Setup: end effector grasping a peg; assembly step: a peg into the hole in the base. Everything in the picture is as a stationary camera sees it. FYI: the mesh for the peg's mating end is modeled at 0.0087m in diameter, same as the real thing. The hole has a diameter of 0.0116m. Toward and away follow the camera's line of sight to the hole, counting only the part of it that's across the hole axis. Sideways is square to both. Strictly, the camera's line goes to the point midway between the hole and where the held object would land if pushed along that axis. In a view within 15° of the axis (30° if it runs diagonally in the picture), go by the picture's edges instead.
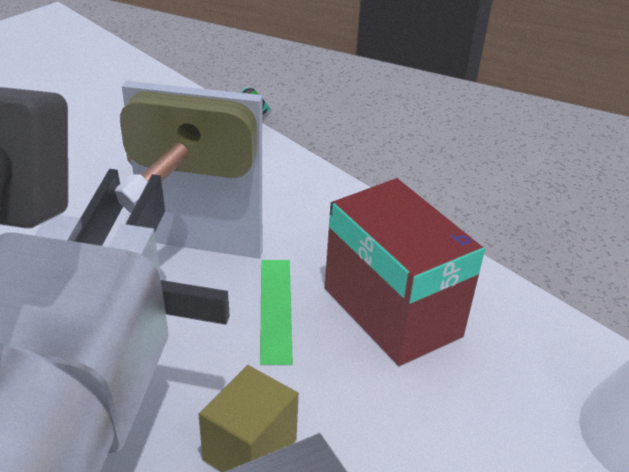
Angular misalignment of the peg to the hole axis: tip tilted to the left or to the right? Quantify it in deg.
right, 16°

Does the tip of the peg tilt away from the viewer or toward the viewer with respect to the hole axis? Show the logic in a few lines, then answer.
If it were straight, the peg would be seen about 38° from end-on
It's seen about 64° from end-on
Its back end leans 64 - 38 = 26° away from the viewer, so its tip points toward the viewer
So: toward

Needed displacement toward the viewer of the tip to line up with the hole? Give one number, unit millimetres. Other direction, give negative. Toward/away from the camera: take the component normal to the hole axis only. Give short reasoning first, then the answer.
Tip at (182, 149), hole at (188, 134)
Gap along the axis ≈ 6.1 mm
Pushed straight in, it lands at (186, 142)
Its miss has a component of 9.1 px away from the viewer
Scale that way ≈ 1.7 px/mm
Offset = 9.1 / 1.7 = 5.4 mm
So: 5.4

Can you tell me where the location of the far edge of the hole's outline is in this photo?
(184, 142)

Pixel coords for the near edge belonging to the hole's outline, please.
(193, 125)

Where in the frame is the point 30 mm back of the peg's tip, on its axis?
(139, 189)

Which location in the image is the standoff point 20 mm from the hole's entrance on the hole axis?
(175, 157)

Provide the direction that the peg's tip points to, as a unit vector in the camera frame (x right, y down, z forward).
[0.64, -0.68, 0.35]

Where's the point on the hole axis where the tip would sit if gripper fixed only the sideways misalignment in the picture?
(184, 140)
